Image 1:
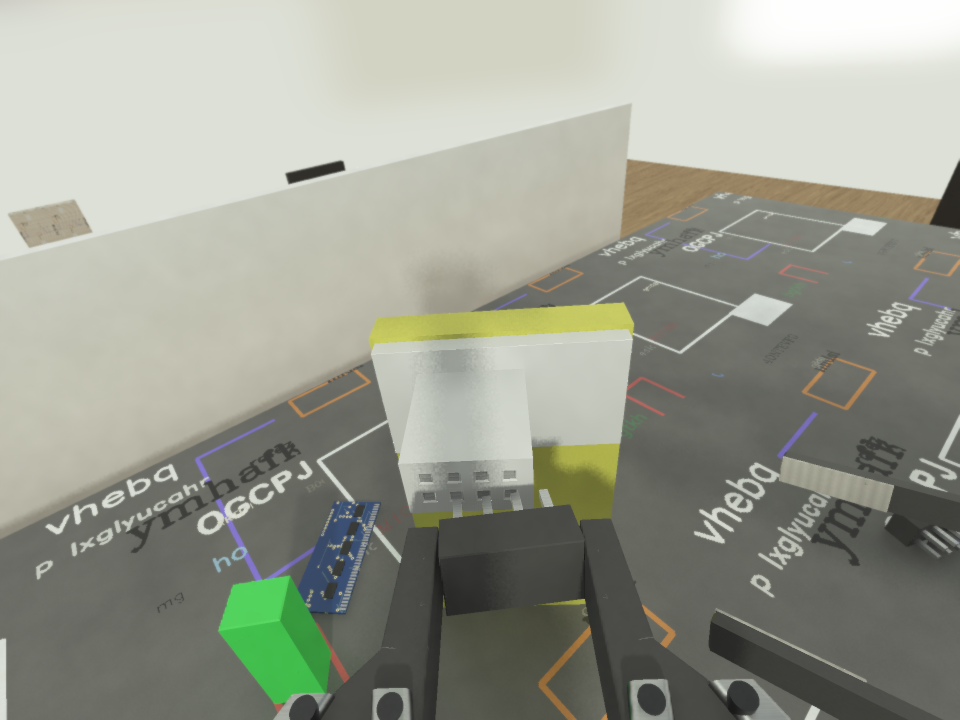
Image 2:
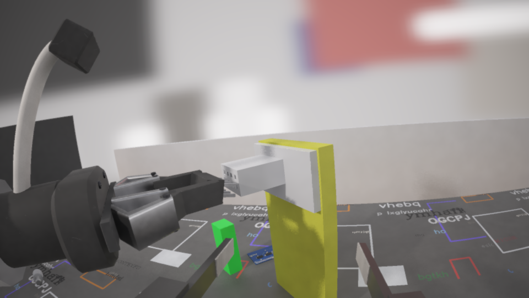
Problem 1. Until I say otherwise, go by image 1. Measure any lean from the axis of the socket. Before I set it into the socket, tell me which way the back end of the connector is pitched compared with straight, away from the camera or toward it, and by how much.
Toward the camera by 16.0°
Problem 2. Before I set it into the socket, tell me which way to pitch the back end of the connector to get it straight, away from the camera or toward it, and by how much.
Away from the camera by 16.0°
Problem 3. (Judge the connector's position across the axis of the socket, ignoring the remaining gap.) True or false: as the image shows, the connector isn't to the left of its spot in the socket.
True
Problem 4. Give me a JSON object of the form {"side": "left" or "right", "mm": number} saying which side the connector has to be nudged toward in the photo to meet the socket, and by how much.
{"side": "left", "mm": 9}
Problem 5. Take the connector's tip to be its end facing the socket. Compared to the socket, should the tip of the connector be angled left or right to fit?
Right.
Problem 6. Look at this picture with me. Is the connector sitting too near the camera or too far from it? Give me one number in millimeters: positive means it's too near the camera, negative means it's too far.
-2 mm
